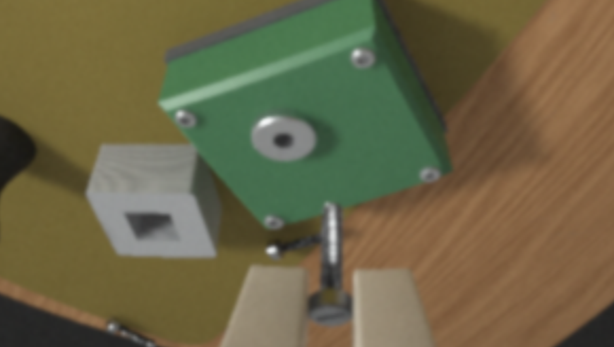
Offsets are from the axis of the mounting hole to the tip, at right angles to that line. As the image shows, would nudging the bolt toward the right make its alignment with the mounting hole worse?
Yes
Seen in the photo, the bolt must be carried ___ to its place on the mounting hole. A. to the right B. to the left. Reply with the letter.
B
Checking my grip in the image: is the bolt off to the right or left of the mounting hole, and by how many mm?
Right, 10.4 mm
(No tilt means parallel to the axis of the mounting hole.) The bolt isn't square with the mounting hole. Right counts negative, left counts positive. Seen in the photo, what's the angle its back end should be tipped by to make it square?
-3°
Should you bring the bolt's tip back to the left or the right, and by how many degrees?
The left, 3°
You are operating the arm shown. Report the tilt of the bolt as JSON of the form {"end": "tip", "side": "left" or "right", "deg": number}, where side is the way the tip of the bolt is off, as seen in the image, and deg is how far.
{"end": "tip", "side": "right", "deg": 3}
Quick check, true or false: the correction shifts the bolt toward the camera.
False
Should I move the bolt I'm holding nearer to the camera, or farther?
I should move it farther.
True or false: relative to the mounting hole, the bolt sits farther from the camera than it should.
False
